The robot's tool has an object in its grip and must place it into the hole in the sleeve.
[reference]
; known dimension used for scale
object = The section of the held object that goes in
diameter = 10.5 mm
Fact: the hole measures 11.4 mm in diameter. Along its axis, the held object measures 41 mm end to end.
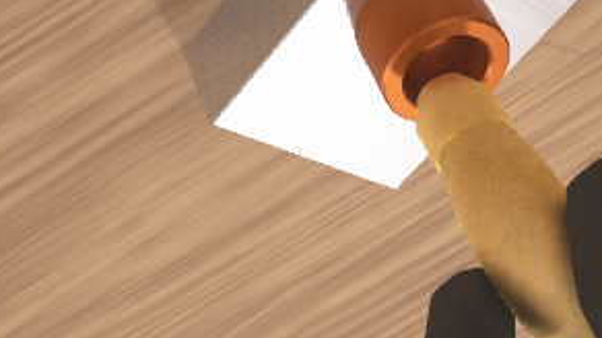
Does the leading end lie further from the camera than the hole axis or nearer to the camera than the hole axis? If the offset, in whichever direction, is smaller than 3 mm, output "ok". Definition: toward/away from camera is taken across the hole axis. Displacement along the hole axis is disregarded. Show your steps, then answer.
Leading end at (441,91), hole at (448,73)
Gap along the axis ≈ 2.8 mm
Pushed straight in, it lands at (433,76)
Its miss has a component of 5.5 px nearer to the camera
Scale that way ≈ 5.49 px/mm
Offset = 5.5 / 5.49 = 1.0 mm
Answer: ok
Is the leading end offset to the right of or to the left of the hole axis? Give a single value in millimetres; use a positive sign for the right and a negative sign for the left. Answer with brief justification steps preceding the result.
Leading end at (441,91), hole at (448,73)
Gap along the axis ≈ 2.8 mm
Pushed straight in, it lands at (433,76)
Its miss has a component of 14.4 px to the left
Scale that way ≈ 8.1 px/mm
Offset = 14.4 / 8.1 = 1.8 mm
Answer: -1.8
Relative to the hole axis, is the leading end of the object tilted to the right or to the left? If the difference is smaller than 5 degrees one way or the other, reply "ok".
ok
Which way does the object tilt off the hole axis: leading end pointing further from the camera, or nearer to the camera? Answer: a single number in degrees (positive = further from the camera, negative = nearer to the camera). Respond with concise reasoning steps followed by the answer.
If it were straight, the object would be seen about 49° from end-on
It's seen about 57° from end-on
Its back end leans 57 - 49 = 8° further from the camera, so its leading end points nearer to the camera
Answer: -8
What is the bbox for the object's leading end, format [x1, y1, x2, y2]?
[417, 72, 464, 109]
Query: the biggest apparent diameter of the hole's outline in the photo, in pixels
92 px
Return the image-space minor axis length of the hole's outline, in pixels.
62 px
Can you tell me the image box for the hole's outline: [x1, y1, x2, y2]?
[405, 37, 490, 108]
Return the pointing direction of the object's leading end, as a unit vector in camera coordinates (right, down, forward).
[-0.48, -0.80, 0.38]
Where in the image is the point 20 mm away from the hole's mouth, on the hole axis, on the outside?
(513,189)
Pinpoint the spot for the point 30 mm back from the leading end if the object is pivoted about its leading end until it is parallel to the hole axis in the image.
(543,276)
